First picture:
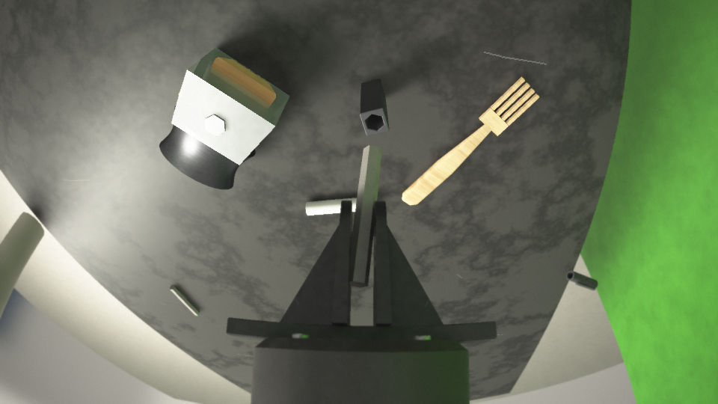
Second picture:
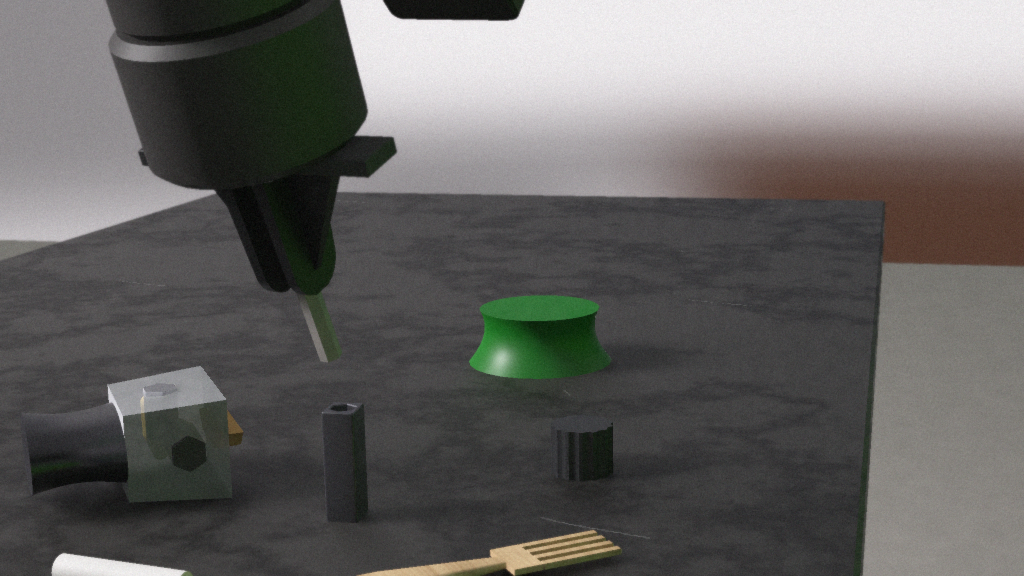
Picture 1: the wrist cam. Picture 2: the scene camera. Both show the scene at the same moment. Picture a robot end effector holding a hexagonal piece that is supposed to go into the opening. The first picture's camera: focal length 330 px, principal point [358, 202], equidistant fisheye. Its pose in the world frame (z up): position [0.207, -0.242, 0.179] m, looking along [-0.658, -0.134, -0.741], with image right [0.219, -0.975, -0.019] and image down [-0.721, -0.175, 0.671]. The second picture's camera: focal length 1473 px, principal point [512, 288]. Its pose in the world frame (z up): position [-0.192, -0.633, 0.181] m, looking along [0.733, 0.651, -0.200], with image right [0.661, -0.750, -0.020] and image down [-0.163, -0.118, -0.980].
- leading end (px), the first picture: [372, 150]
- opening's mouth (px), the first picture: [374, 122]
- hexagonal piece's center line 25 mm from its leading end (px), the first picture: [366, 200]
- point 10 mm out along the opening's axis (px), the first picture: [375, 133]
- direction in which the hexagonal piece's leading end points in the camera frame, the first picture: [0.11, -0.86, 0.49]
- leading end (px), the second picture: [331, 356]
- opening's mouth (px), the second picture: [342, 407]
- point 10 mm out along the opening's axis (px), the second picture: [341, 379]
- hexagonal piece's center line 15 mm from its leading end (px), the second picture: [317, 318]
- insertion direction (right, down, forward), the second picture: [0.02, 0.98, 0.20]
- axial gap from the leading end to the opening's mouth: 18.8 mm
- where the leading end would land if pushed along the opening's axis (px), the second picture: [333, 409]
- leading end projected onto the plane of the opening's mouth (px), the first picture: [372, 129]

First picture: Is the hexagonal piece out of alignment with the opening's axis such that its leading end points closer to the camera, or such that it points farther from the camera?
closer

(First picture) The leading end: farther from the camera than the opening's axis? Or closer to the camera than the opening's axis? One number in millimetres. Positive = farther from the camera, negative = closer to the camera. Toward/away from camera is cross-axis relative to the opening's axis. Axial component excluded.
3.5

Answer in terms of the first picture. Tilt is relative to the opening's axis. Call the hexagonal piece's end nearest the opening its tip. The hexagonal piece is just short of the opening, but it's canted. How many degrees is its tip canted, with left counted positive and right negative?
-6°

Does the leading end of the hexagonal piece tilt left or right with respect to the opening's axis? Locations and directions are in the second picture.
right

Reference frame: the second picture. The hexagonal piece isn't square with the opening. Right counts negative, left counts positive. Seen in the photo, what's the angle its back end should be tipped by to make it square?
-15°
